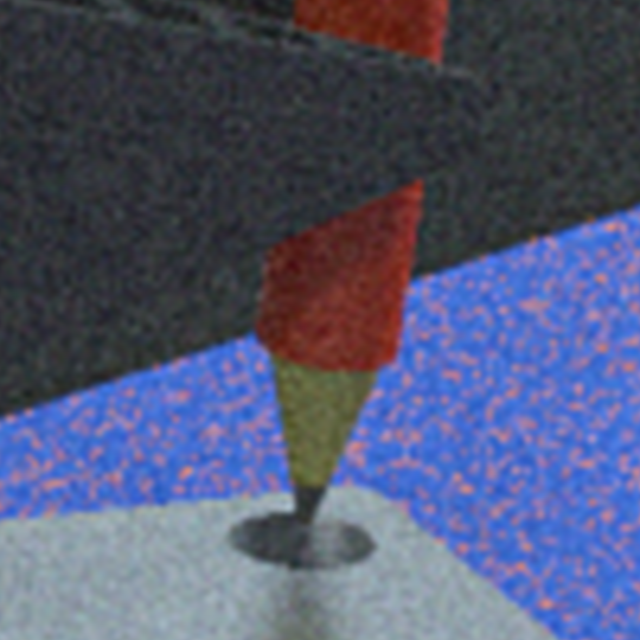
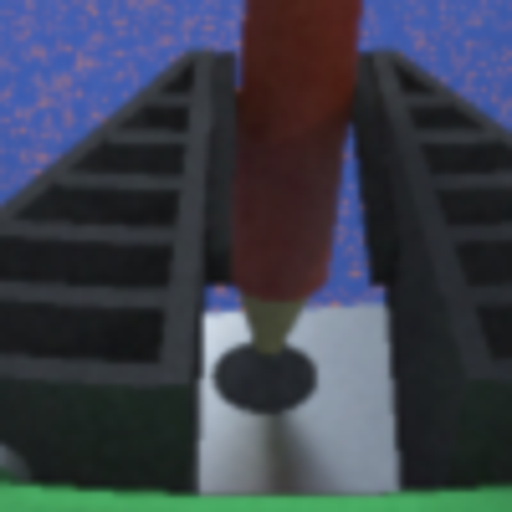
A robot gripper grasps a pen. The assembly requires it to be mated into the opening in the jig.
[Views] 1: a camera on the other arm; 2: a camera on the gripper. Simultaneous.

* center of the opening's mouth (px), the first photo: x=301, y=540
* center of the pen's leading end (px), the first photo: x=304, y=522
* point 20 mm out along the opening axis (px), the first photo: x=319, y=273
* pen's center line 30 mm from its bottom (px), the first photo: x=356, y=116
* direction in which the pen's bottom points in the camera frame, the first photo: [-0.16, 0.86, 0.48]
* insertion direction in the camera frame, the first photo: [-0.10, 0.88, 0.47]
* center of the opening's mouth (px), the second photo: x=264, y=376
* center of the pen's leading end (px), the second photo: x=265, y=366
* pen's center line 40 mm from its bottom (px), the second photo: x=300, y=33
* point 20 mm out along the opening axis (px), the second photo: x=273, y=235
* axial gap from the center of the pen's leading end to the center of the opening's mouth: 1 mm
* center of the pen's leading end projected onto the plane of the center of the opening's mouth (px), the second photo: x=264, y=375
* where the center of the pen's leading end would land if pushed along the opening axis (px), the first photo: x=303, y=540
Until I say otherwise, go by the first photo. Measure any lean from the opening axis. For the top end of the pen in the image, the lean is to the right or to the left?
right
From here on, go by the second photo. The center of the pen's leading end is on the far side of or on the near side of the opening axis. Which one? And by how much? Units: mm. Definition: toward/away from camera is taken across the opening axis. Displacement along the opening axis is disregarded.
0 mm
